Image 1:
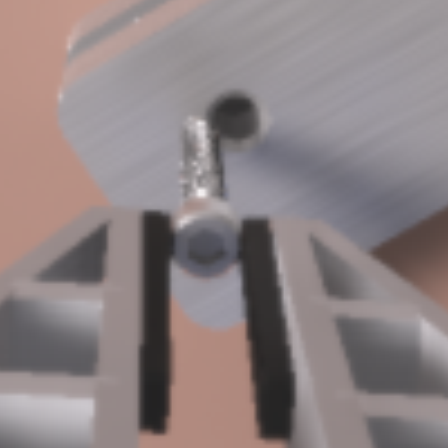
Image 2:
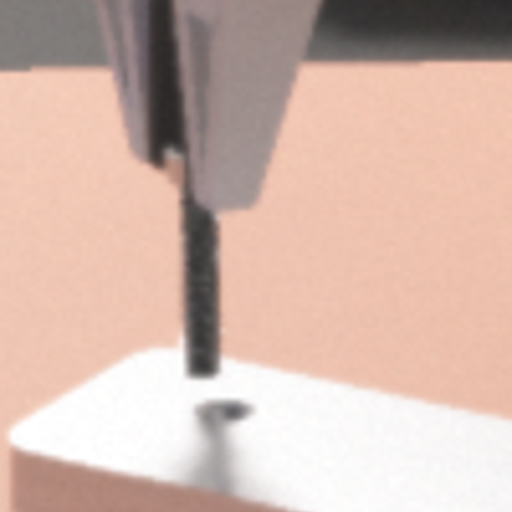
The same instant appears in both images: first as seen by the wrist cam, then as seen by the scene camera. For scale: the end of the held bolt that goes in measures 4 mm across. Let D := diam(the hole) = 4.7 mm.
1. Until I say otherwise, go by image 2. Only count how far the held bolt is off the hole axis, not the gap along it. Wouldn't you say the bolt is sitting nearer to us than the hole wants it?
No

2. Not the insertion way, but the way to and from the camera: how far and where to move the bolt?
3.0 mm closer to the camera

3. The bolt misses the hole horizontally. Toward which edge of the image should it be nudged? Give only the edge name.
right
